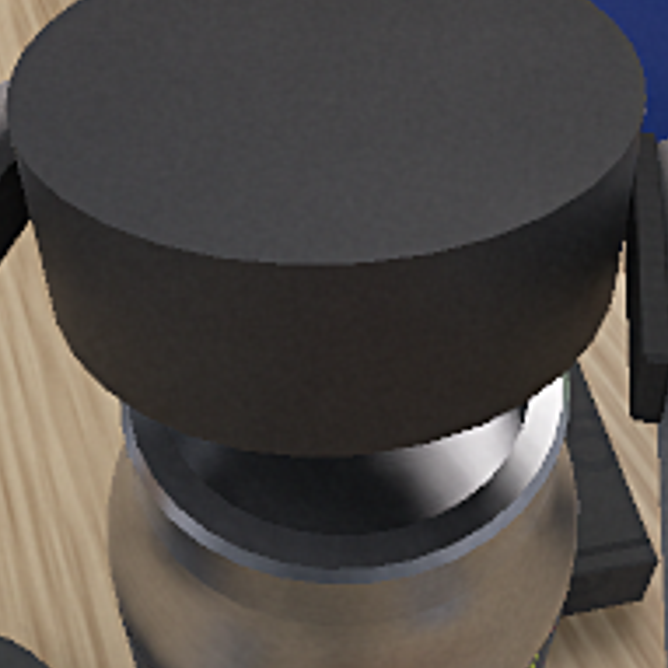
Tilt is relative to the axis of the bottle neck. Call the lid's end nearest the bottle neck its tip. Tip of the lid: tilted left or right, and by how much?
Right by 2°
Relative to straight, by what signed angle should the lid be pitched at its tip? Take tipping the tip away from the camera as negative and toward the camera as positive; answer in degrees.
-7°
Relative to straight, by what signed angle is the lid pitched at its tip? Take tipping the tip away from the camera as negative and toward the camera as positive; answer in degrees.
+7°
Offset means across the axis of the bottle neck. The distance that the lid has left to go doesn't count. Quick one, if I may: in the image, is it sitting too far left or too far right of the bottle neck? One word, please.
left
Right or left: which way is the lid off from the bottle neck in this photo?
It's off to the left.
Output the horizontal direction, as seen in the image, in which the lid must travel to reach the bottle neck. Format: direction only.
right
